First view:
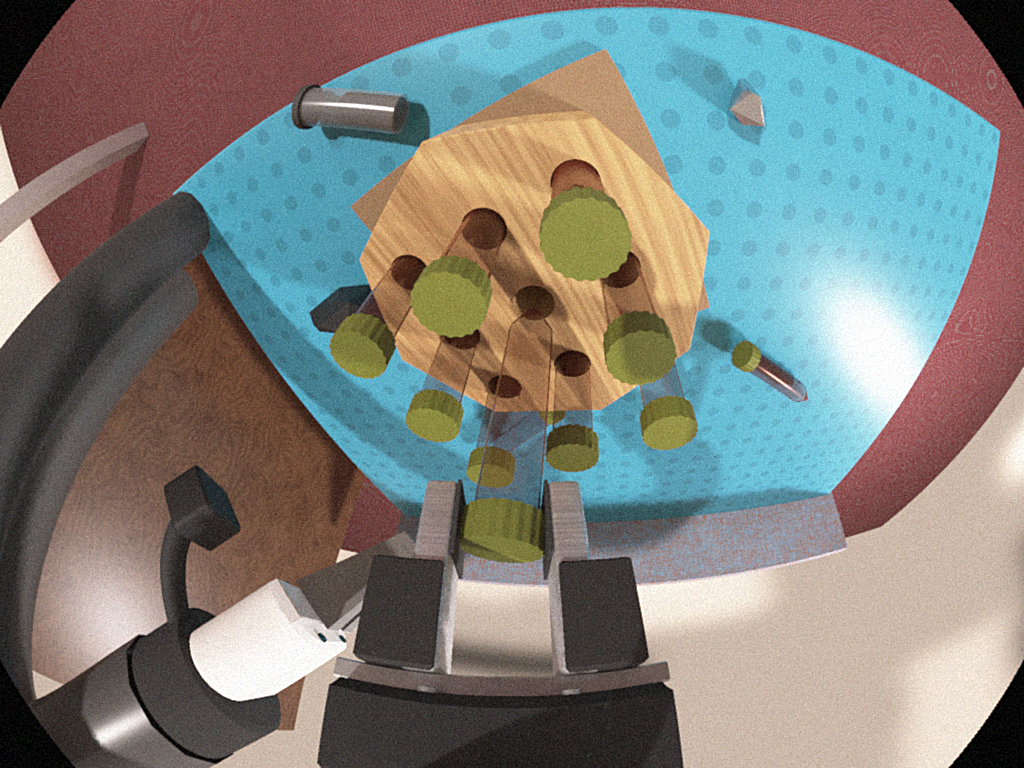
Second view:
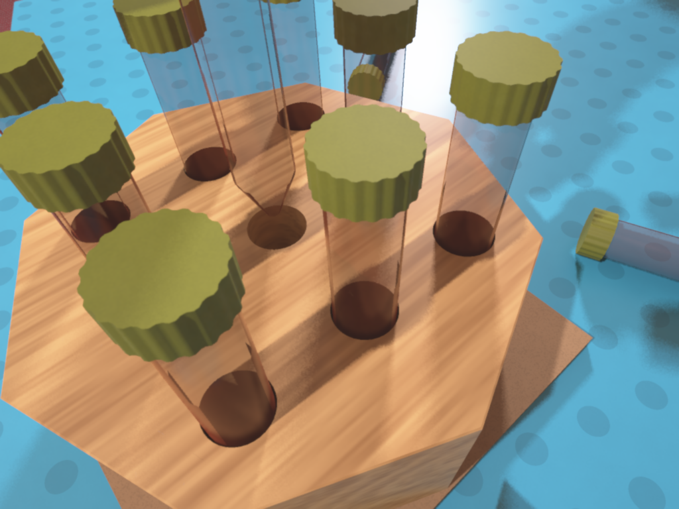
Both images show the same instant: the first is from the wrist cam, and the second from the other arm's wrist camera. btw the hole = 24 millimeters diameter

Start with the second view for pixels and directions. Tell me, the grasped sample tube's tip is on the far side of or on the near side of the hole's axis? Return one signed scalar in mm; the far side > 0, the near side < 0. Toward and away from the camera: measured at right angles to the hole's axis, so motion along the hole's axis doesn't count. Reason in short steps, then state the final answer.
The second view: tip at (273, 211), hole at (276, 226)
The first view: tip at (533, 311), hole at (533, 303)
Let g be the gap along the axis, d the offset away from the second view's camera, and s the offset to the right in the second view
s ≈ -0.2 mm
In the second view it looks 6.1 mm out along the axis: 0.68 g + 0.73 d = 6.1
In the first view it looks 0.4 mm across the axis (right is positive): 0.99 d + 0.14 s = 0.4
Solving: g = 8.5 mm, d = 0.4 mm
Answer: 0.4

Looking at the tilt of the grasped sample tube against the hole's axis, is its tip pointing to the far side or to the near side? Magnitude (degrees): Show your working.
If it were straight, the grasped sample tube would be seen about 45° from end-on
It's seen about 44° from end-on
Its back end leans 45 - 44 = 1° to the near side, so its tip points to the far side
Answer: far side, 1°
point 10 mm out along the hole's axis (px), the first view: (532, 313)
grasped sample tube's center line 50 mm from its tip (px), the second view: (247, 98)
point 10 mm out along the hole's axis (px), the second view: (273, 209)
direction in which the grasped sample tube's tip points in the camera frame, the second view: [0.04, 0.61, 0.79]
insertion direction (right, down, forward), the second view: [0.04, 0.62, 0.78]
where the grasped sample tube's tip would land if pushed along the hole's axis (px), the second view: (276, 225)
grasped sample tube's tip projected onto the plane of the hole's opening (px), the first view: (534, 303)
